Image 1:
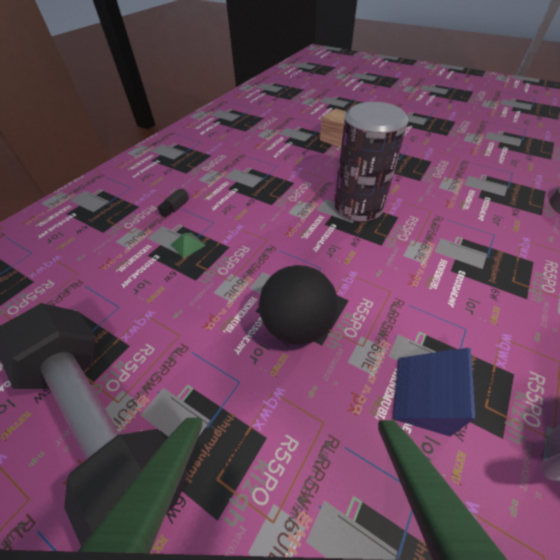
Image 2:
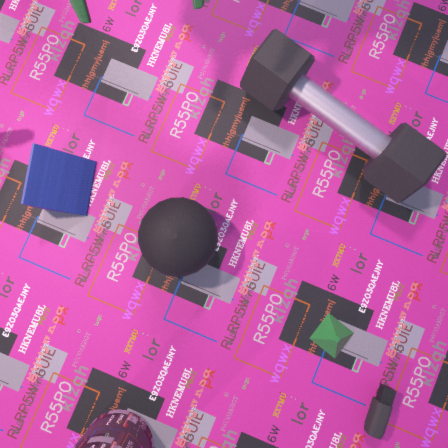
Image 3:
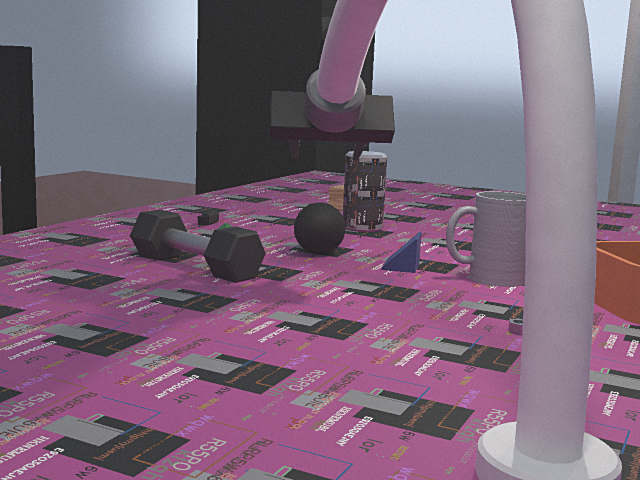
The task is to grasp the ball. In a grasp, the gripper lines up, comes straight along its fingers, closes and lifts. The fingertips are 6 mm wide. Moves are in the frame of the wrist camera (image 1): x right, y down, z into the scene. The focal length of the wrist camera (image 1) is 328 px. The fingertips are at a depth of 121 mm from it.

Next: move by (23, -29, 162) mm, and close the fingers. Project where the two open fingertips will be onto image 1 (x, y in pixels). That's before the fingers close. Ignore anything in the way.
(273, 308) and (348, 308)

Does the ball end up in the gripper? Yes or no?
No

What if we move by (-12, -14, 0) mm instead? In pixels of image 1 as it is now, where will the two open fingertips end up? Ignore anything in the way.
(169, 384) and (344, 386)
